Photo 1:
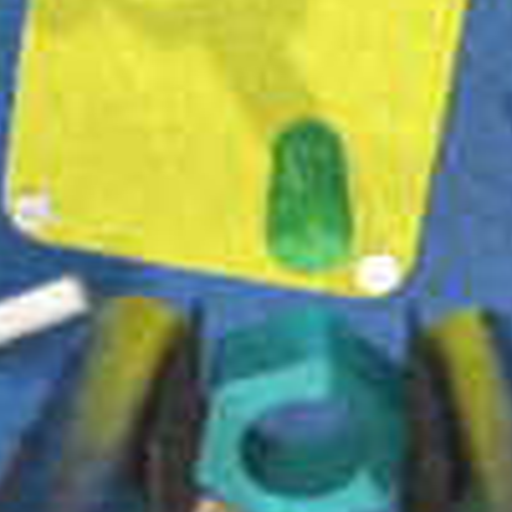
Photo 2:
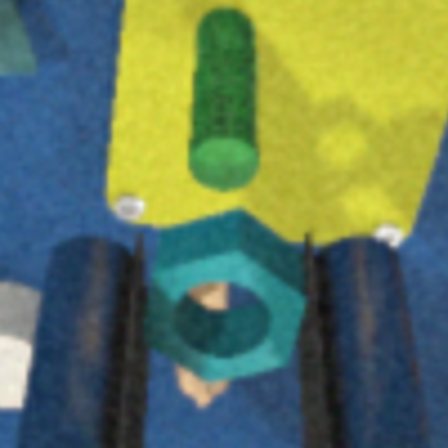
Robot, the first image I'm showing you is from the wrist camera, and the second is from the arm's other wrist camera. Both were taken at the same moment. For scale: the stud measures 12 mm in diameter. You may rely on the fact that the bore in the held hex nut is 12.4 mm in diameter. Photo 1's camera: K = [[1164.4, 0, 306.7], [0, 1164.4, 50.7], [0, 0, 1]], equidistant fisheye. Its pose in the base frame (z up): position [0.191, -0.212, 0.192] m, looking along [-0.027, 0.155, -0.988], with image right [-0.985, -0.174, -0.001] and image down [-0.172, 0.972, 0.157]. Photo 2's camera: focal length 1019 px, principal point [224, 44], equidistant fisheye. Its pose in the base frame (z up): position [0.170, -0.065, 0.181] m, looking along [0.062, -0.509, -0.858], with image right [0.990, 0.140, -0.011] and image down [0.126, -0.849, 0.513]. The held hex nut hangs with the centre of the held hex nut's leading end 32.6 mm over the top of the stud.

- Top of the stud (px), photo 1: [308, 234]
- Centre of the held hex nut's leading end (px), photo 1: [299, 393]
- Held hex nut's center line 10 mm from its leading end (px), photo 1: [302, 449]
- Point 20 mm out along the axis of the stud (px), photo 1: [308, 289]
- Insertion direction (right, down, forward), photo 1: [0.00, -0.16, 0.99]
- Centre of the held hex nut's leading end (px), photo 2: [225, 273]
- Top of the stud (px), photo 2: [223, 165]
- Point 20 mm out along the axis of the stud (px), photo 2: [221, 248]
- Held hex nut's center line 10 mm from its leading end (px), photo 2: [222, 319]
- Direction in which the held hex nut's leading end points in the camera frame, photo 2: [0.05, -0.39, 0.92]
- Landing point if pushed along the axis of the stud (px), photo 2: [227, 131]
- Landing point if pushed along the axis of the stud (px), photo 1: [301, 284]
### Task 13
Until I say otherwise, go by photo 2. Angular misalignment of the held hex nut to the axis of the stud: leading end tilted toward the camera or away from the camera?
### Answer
Away
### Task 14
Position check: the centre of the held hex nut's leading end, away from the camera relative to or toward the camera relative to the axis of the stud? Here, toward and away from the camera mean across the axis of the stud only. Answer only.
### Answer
Toward
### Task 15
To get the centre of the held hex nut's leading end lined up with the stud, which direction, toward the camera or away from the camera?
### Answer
Away
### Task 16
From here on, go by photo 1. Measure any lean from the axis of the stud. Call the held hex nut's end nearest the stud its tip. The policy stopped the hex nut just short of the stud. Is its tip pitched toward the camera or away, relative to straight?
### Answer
Its tip is pitched toward the camera.
